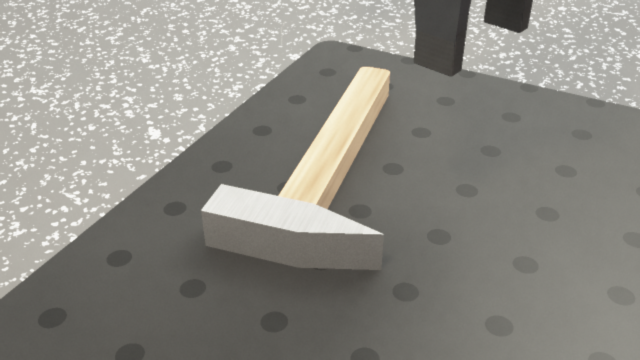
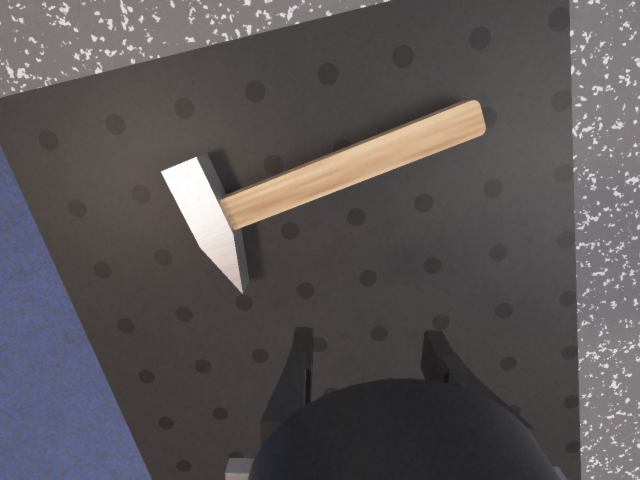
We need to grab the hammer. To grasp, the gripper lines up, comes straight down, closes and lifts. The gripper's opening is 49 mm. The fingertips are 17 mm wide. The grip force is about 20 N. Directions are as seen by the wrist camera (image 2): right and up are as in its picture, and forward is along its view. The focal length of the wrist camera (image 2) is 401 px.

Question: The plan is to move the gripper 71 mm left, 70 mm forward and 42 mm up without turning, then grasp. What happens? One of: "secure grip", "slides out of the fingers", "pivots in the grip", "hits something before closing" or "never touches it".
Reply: secure grip

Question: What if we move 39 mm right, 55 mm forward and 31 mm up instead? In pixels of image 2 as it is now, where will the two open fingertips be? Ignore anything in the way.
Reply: [380, 269] and [464, 271]

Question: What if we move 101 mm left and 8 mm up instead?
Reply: [89, 328] and [198, 330]

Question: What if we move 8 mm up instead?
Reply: [313, 329] and [422, 332]

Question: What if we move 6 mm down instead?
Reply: [313, 360] and [422, 363]
